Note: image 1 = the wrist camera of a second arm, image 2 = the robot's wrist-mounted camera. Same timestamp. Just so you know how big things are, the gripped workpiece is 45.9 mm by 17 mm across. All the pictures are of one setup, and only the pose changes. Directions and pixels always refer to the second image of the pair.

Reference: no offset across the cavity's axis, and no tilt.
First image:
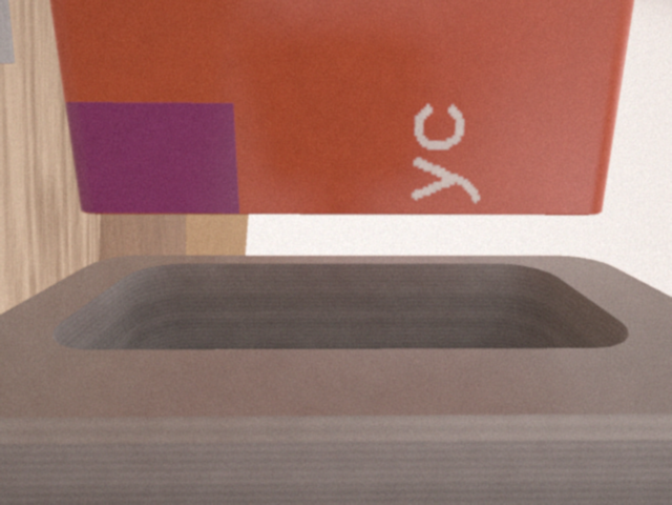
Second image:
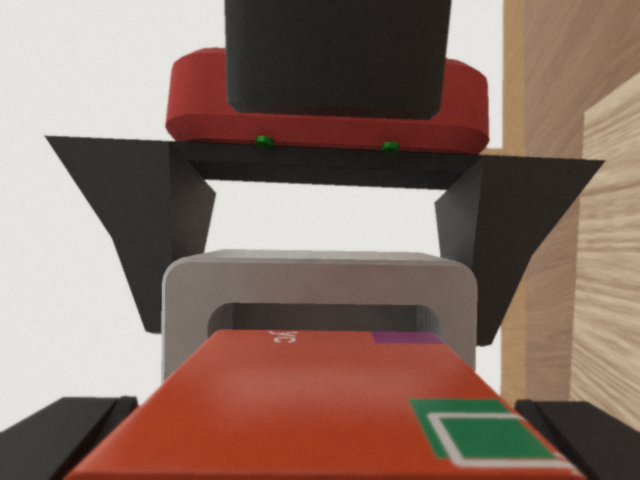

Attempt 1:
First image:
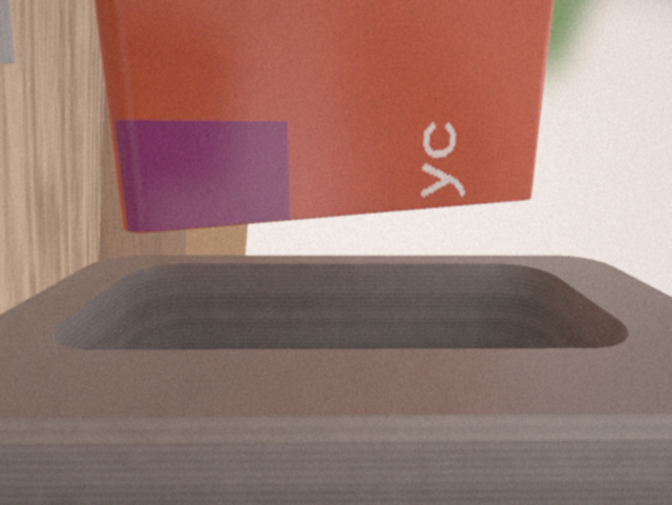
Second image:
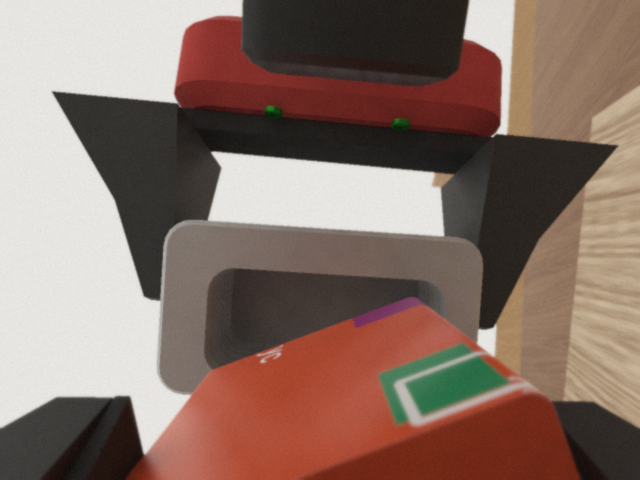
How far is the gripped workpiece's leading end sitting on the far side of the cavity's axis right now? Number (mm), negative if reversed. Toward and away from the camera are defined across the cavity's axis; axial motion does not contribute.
6.8
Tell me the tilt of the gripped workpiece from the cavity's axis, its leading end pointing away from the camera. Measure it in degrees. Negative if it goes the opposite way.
0
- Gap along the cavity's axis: 9.3 mm

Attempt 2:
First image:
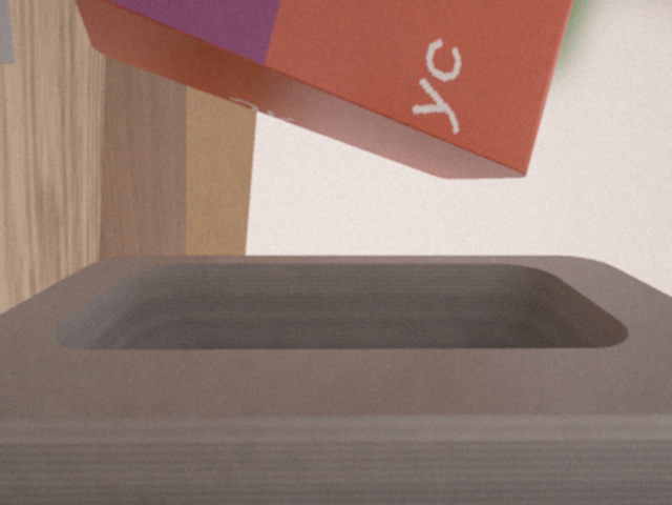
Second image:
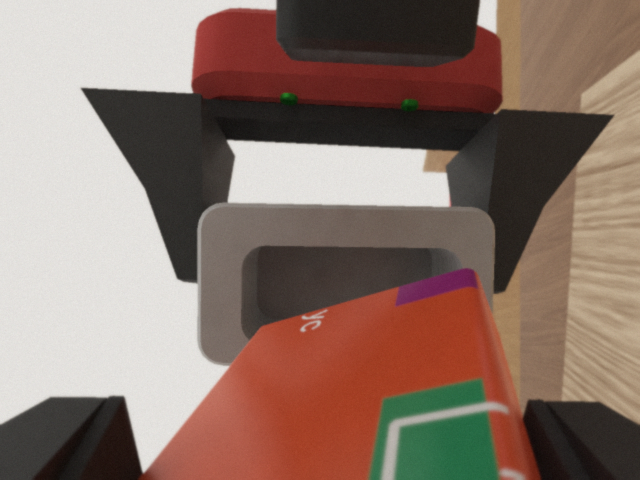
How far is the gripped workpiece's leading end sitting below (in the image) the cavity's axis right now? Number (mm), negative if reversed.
4.5
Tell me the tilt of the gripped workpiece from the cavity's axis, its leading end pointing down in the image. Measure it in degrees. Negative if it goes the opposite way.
-13
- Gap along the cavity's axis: 18.6 mm

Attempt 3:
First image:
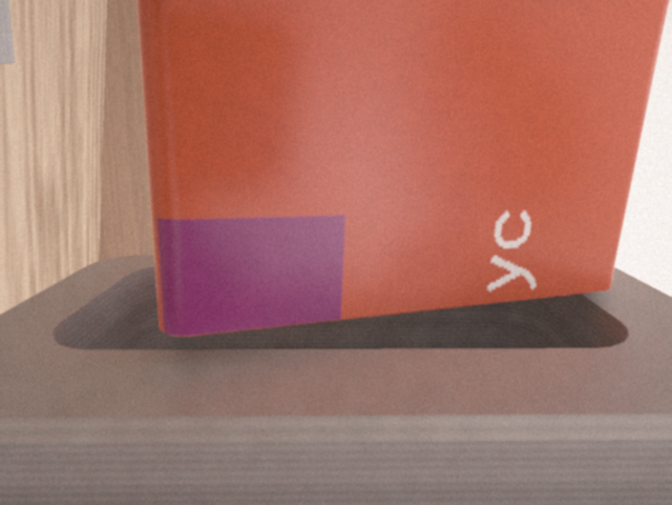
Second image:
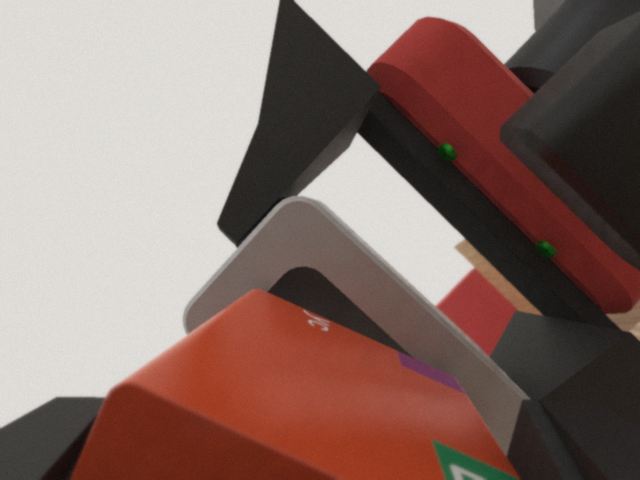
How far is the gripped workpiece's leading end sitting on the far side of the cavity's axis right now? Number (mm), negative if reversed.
-3.9
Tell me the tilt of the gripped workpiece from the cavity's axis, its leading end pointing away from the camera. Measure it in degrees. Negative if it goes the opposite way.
2
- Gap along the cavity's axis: 1.9 mm
